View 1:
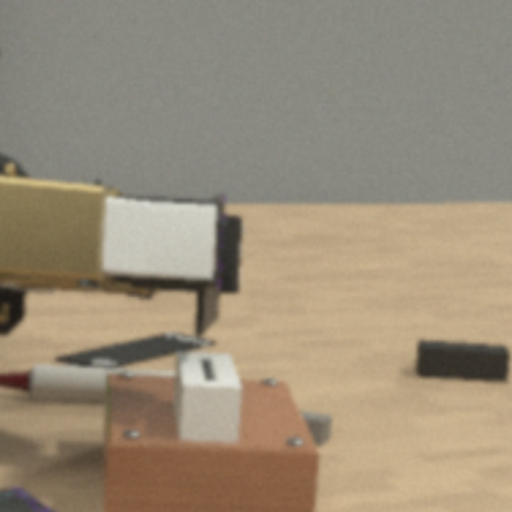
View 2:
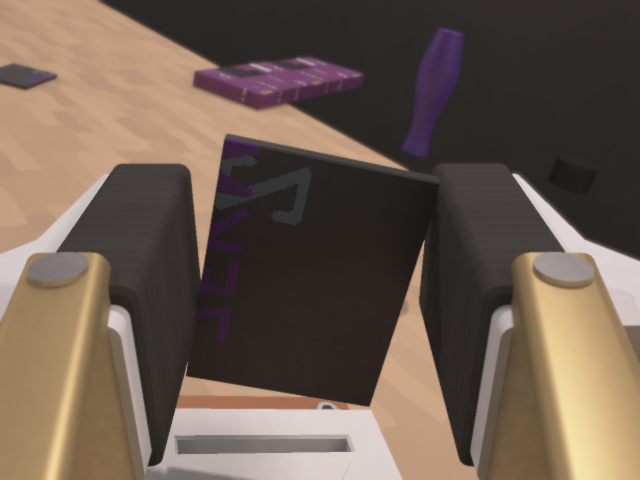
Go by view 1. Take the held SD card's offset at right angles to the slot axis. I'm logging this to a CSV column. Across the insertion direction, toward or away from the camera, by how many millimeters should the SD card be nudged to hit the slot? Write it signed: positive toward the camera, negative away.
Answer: 0.6
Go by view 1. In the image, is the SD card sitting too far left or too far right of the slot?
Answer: Left
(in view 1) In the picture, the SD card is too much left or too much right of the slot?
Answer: Too much left
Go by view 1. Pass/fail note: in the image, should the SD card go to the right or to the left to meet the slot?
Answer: To the right
